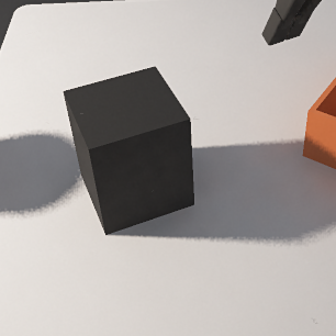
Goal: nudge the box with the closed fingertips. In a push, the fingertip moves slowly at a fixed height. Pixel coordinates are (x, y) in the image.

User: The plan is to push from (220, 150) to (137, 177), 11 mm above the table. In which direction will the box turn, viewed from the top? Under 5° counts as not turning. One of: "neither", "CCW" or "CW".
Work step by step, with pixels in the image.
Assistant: In the image, it goes mostly left.
The center of mass is at (130, 149). Projected to the push's height, it's at (134, 178).
The push's line passes through the center of mass.
Pushing left, through the center of mass, slides it with almost no turn.
Answer: neither
